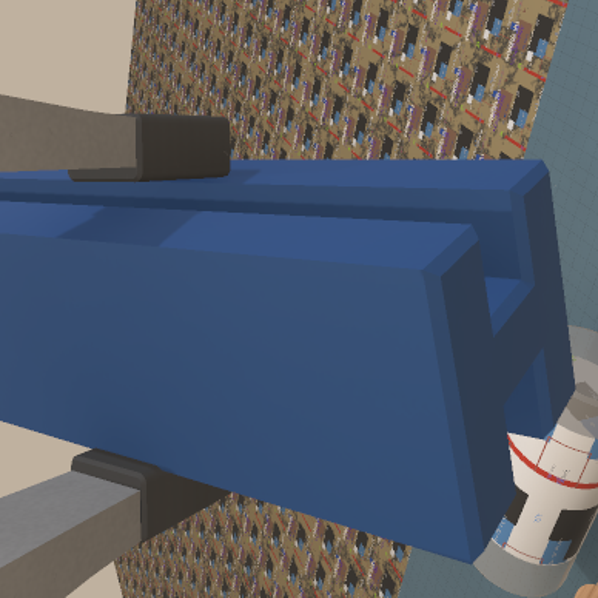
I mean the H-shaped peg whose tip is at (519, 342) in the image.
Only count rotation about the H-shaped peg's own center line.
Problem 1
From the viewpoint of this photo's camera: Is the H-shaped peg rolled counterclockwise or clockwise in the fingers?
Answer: Counterclockwise
